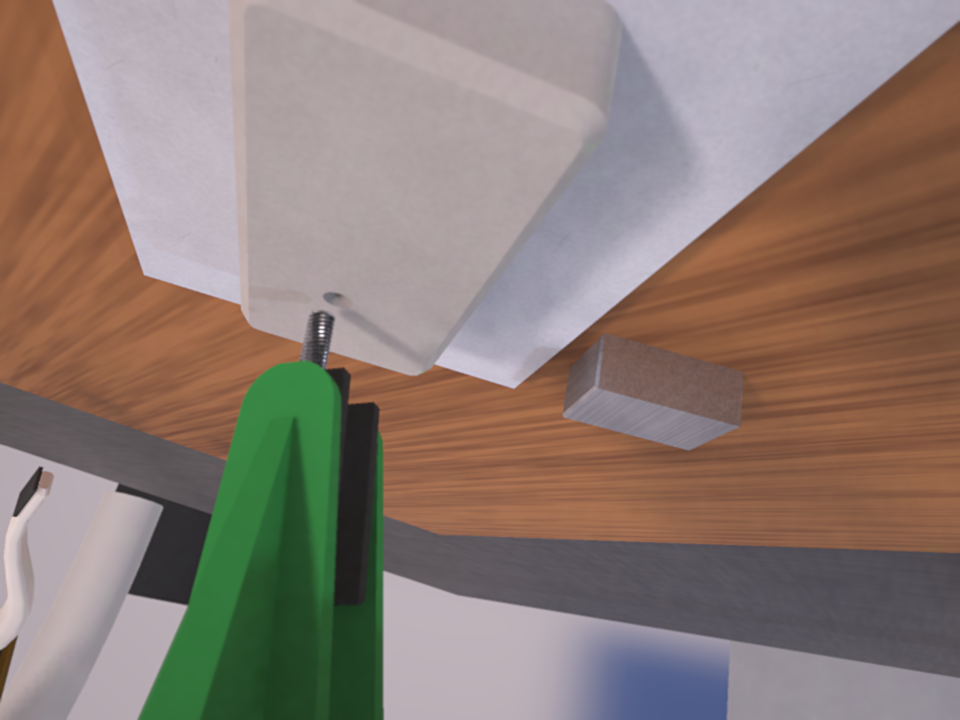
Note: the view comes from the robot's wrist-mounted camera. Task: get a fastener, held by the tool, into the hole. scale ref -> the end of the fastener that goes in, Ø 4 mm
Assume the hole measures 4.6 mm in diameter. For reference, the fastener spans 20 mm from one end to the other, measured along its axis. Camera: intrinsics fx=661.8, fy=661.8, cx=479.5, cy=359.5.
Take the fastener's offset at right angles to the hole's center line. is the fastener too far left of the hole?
yes
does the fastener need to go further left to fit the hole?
no
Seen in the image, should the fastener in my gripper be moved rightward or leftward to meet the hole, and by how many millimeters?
Rightward, 1.4 mm
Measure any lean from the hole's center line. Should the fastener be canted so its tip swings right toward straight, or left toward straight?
Right
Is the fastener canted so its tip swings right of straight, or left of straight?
Left
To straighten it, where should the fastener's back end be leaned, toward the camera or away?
It should be leaned away from the camera.
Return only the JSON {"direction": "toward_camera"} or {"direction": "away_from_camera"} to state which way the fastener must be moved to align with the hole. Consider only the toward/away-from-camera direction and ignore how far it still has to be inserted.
{"direction": "toward_camera"}
